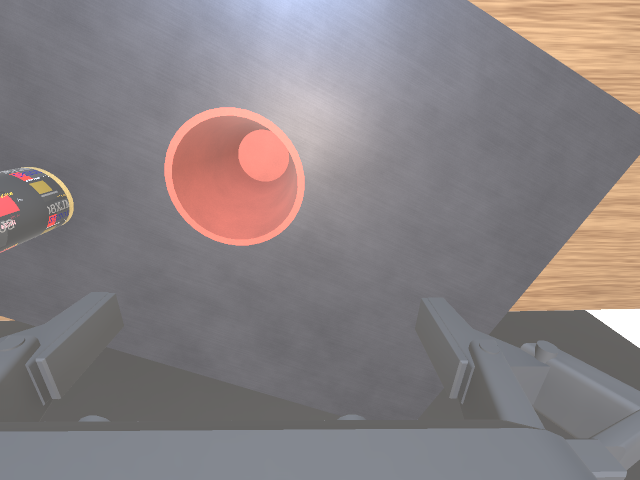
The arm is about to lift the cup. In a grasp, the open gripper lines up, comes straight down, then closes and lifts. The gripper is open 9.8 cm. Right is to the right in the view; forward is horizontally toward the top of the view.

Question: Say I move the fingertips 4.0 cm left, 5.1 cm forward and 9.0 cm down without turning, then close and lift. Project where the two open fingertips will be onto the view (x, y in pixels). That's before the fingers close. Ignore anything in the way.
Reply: [116, 128] and [301, 136]

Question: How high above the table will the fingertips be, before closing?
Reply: 8.4 cm

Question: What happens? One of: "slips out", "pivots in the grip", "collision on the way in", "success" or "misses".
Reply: slips out

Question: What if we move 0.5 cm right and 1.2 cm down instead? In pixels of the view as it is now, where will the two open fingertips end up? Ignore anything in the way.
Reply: [154, 289] and [420, 293]

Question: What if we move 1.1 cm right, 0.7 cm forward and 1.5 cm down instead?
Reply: [170, 266] and [434, 271]

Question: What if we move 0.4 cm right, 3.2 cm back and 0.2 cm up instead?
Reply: [150, 385] and [417, 386]

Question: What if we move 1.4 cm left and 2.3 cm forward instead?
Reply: [52, 245] and [383, 253]
